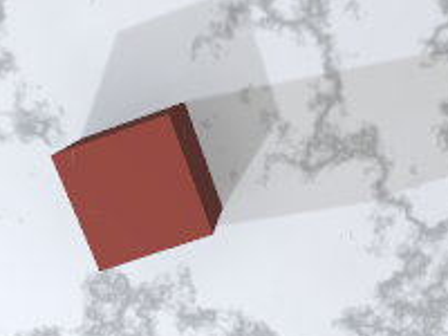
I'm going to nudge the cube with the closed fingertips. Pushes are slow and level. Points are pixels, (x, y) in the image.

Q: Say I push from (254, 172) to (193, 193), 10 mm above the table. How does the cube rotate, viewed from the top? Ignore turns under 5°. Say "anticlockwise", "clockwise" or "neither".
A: clockwise

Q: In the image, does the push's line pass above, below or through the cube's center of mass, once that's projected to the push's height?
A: Below it

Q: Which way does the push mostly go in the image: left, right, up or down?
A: left
